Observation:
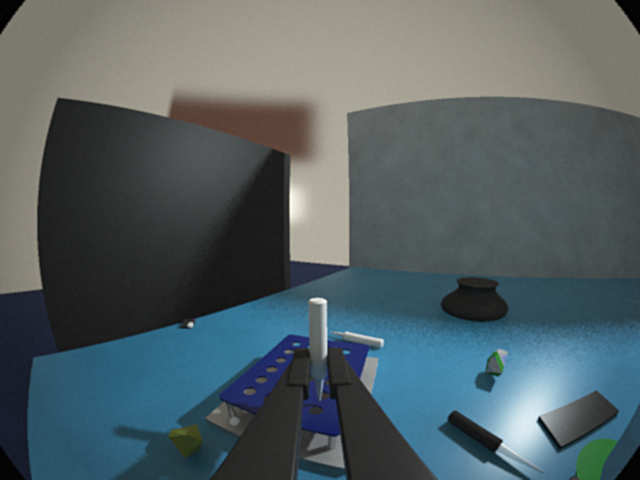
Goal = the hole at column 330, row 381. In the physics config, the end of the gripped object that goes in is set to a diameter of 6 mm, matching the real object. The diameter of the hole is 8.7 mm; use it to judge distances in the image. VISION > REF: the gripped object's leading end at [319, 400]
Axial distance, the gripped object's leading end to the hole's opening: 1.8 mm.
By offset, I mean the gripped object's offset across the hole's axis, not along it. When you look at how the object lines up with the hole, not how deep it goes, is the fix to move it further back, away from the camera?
Yes
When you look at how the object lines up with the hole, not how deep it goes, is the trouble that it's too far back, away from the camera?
No
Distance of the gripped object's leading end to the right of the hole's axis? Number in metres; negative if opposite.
-0.0069
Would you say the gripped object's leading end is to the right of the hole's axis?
no
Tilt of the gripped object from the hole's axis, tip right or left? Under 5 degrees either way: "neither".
neither
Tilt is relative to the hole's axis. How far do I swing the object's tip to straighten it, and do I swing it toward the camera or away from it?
4°, away from the camera
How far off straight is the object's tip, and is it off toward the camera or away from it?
4°, toward the camera
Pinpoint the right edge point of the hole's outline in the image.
[336, 381]
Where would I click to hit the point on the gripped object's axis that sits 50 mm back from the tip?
[317, 328]
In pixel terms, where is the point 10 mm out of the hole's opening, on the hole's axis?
[330, 370]
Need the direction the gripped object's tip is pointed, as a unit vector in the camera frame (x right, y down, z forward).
[0.02, 1.00, -0.02]
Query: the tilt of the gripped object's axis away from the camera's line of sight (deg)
52 degrees
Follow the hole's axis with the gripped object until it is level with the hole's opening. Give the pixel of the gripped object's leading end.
[319, 402]
